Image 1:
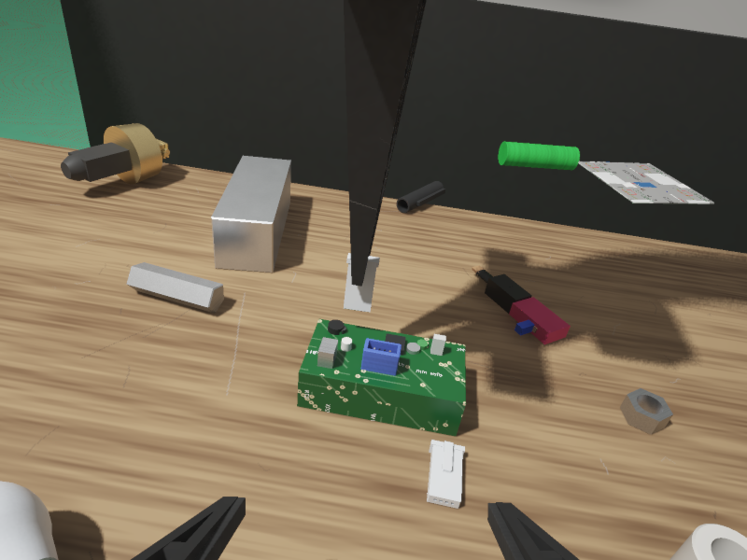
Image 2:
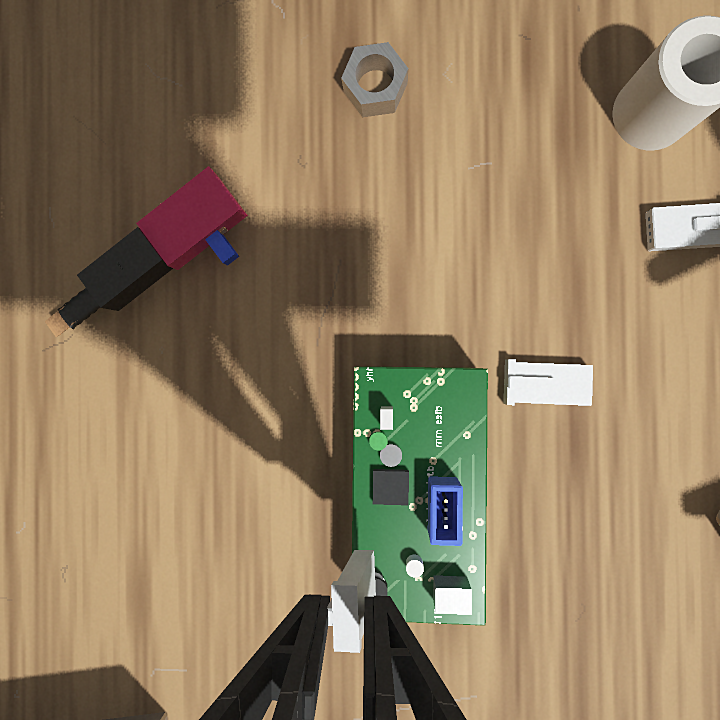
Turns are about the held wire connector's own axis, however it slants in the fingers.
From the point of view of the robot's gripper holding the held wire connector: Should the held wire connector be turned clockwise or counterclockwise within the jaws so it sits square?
clockwise
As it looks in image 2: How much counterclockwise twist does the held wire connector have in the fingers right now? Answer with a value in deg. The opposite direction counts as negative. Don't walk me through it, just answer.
3
